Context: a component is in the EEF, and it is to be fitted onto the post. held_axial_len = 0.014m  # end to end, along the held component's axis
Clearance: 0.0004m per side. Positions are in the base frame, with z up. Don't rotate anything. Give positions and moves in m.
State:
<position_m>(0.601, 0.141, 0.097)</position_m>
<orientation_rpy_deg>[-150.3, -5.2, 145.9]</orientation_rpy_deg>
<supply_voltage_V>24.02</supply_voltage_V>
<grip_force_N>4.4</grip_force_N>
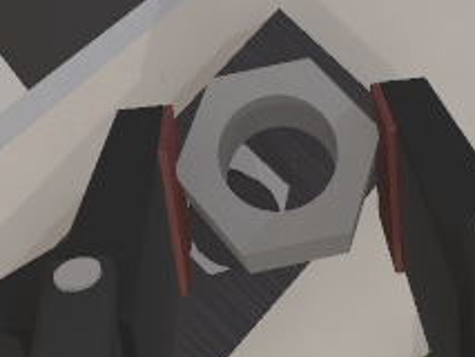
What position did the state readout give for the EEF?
(0.601, 0.141, 0.097)
